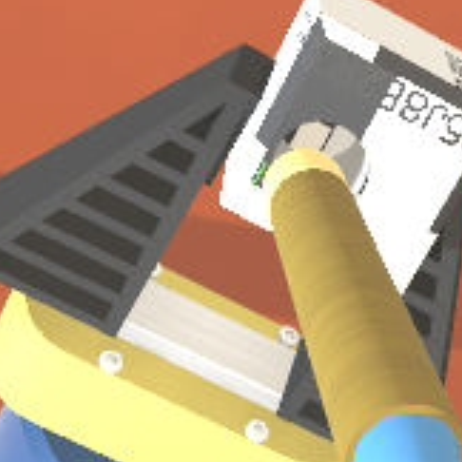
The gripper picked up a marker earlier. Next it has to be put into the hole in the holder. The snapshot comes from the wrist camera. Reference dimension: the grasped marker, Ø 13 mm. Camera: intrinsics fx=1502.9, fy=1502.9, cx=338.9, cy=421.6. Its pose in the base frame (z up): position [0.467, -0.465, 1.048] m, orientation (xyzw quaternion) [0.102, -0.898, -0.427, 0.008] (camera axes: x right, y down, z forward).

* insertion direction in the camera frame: [-0.01, -0.44, 0.90]
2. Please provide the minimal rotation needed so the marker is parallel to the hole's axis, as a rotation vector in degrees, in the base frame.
[-1, 6, 3]
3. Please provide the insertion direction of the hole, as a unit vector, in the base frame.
[0.00, 0.42, -0.91]
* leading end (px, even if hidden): (303, 187)
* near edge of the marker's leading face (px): (303, 153)
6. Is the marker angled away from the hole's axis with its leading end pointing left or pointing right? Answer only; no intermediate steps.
left
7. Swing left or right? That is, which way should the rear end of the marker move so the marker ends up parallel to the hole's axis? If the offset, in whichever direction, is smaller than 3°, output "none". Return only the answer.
left
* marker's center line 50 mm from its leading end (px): (347, 303)
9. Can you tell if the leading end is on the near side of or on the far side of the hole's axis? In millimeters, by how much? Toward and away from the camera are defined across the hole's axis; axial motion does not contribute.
far side, 1.0 mm
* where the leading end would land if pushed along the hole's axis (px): (303, 175)
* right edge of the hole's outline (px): (368, 170)
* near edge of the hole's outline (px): (320, 121)
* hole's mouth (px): (320, 169)
